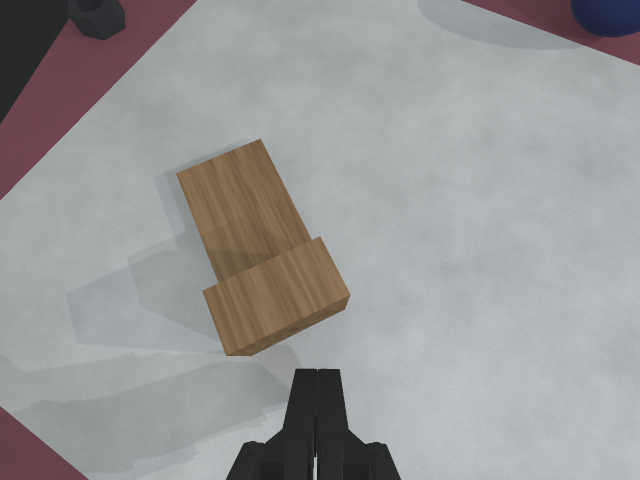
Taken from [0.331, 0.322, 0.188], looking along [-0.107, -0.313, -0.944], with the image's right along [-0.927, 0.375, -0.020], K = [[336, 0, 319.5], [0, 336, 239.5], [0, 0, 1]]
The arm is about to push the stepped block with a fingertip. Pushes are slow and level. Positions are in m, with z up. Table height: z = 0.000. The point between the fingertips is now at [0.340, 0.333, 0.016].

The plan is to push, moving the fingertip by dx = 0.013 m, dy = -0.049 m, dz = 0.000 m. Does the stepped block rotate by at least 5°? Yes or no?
Yes
